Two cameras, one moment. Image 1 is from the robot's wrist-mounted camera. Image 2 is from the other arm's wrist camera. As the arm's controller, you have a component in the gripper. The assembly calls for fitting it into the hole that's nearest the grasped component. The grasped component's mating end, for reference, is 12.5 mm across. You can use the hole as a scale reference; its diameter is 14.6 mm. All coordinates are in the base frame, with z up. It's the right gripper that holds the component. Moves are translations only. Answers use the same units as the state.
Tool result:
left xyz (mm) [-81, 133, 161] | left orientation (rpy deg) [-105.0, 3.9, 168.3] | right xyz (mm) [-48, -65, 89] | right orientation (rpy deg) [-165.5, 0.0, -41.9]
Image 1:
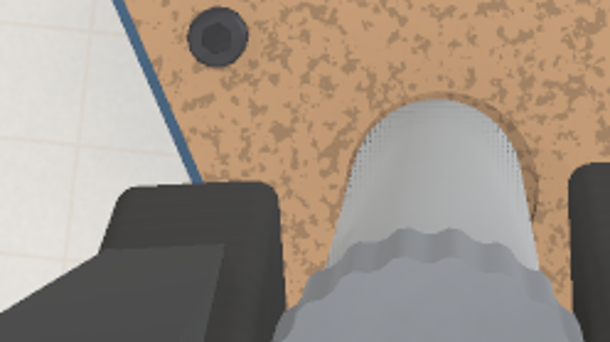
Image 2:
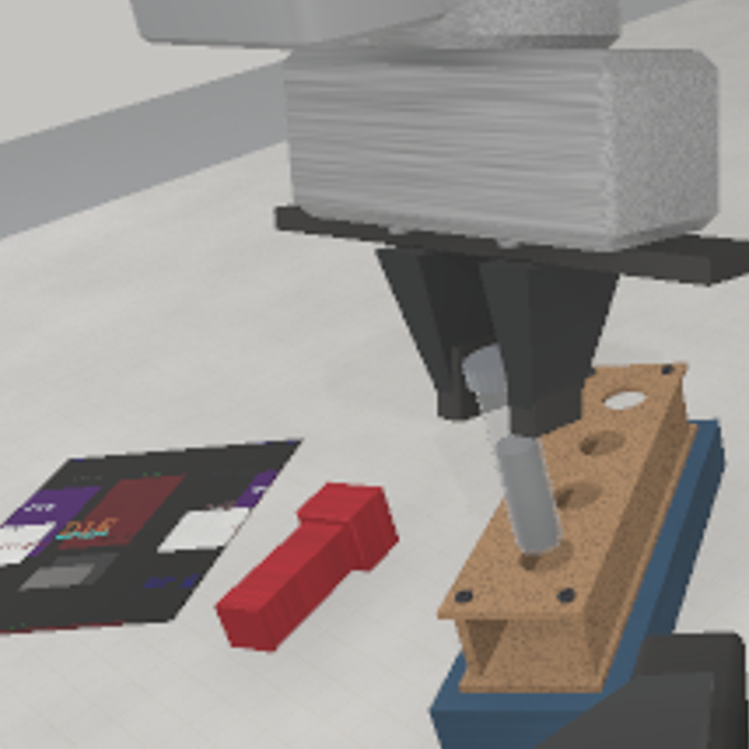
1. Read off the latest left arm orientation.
[-105.0, 3.9, 168.3]
